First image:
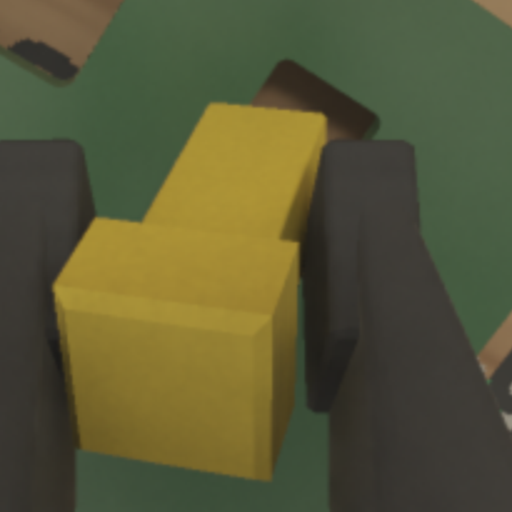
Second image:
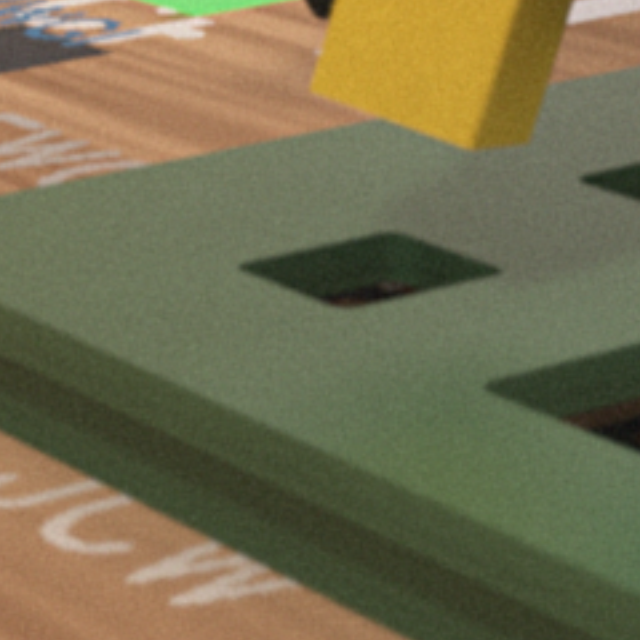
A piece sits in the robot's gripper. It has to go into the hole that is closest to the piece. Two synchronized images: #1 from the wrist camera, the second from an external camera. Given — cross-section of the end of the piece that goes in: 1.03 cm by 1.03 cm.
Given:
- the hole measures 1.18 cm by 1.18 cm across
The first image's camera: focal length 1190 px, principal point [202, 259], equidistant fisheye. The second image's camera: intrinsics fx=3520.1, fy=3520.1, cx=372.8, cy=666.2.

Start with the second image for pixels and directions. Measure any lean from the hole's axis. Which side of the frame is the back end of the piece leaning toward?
Right
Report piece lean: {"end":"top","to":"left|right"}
{"end":"top","to":"right"}
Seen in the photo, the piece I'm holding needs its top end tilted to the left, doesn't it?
Yes
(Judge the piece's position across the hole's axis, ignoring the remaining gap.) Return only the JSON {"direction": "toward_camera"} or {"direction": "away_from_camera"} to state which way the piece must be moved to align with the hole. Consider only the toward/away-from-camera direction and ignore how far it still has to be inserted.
{"direction": "away_from_camera"}
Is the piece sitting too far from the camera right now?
No
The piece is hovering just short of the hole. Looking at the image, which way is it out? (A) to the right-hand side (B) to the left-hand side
A
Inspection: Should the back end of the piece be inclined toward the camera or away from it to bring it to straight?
The back end should be inclined 6° toward the camera.
